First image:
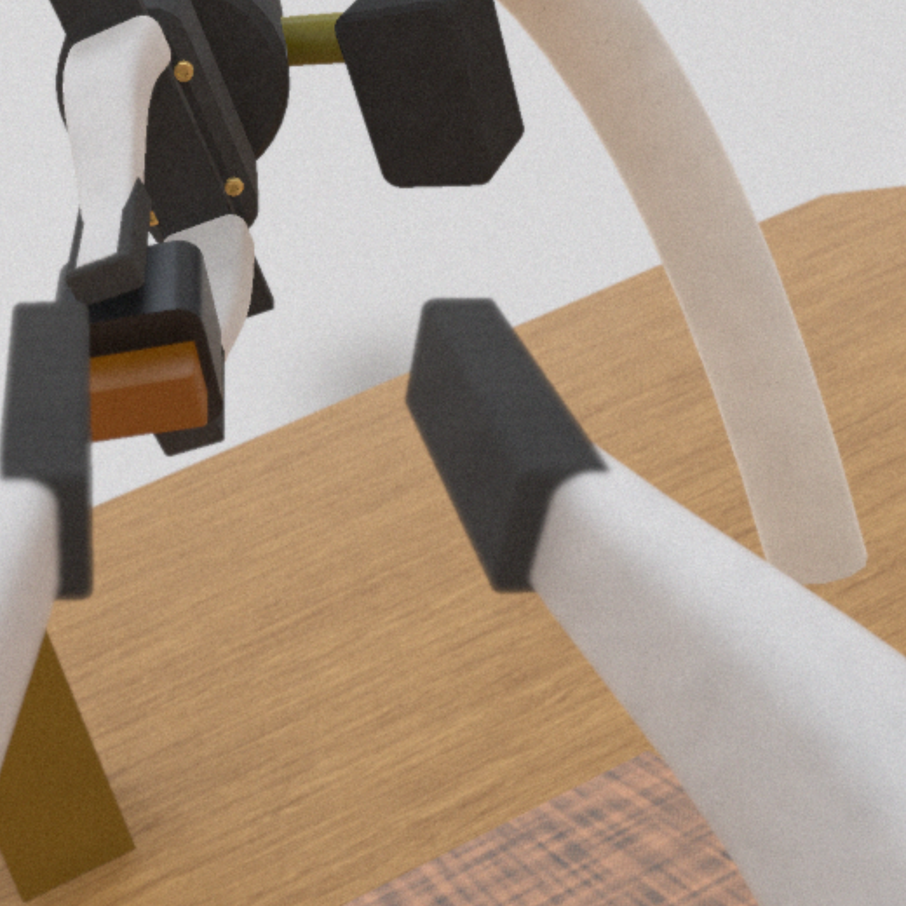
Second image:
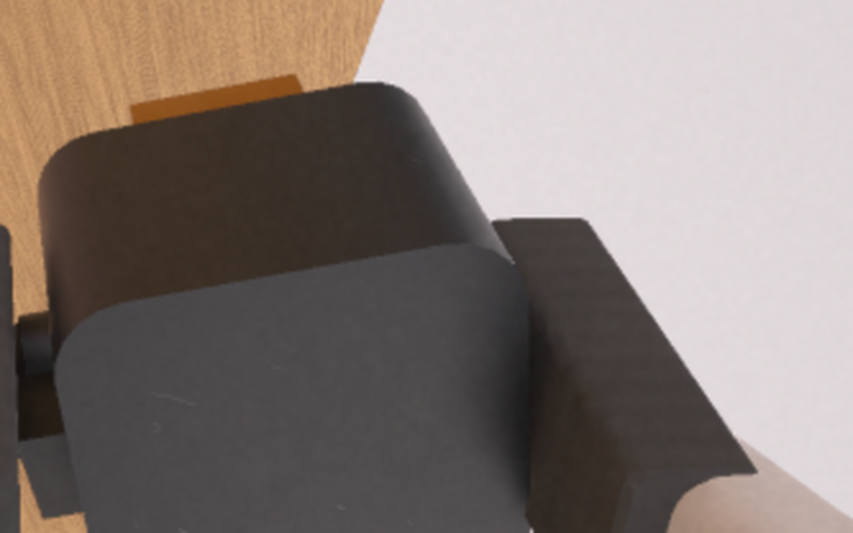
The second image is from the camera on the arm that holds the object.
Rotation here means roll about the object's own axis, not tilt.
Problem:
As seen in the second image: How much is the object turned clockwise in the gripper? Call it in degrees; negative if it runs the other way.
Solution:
-11
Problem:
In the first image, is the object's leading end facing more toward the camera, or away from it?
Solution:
toward
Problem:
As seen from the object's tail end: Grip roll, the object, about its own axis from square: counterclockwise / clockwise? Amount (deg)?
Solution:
counterclockwise, 11°
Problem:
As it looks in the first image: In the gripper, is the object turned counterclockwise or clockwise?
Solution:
clockwise
